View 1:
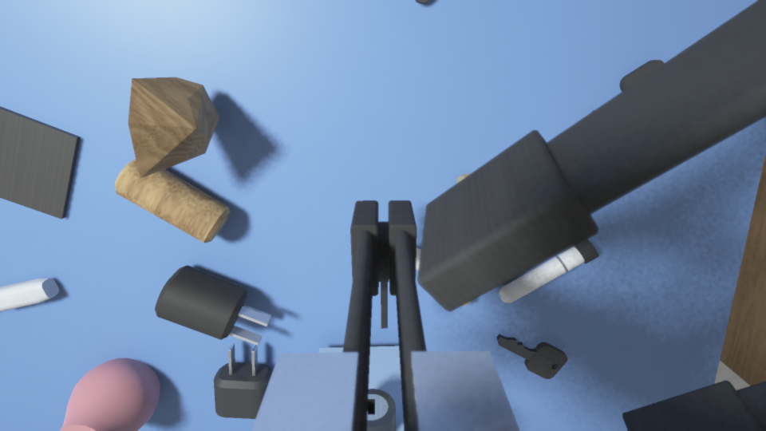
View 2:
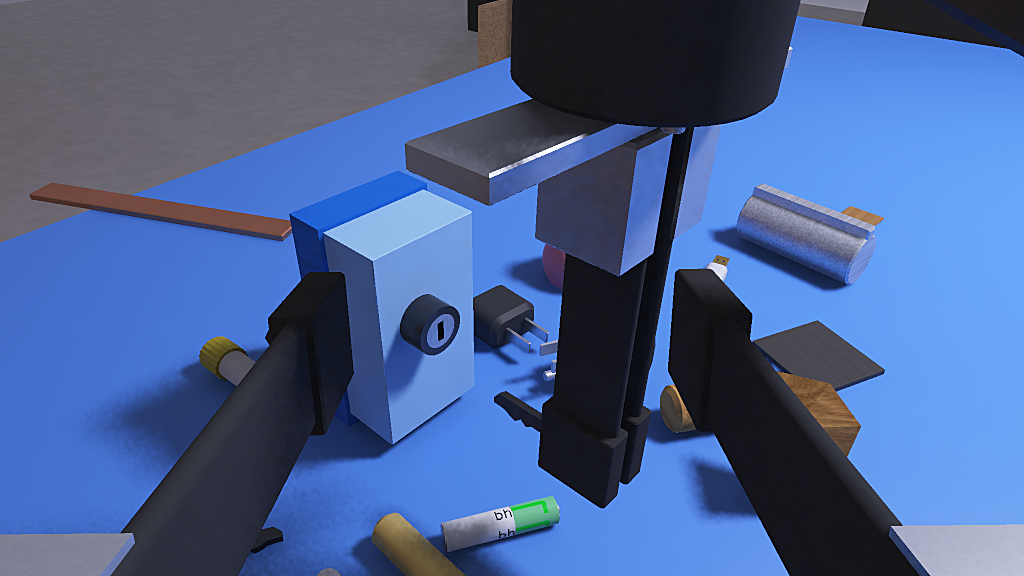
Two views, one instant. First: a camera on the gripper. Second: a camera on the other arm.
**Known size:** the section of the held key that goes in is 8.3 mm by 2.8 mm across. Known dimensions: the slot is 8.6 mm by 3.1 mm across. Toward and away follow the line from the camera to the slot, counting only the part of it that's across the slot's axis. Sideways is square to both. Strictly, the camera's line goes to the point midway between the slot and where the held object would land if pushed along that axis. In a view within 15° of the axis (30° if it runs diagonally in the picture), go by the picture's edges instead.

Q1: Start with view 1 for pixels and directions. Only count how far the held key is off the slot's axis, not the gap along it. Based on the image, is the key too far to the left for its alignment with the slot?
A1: No
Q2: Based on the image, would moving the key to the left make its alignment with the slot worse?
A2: No
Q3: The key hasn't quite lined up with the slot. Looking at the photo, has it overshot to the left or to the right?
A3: It has overshot to the right.
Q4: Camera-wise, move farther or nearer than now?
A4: Nearer
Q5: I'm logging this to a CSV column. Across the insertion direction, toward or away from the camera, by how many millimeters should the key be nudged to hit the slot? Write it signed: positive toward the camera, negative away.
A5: 8
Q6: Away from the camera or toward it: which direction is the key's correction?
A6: Toward the camera.
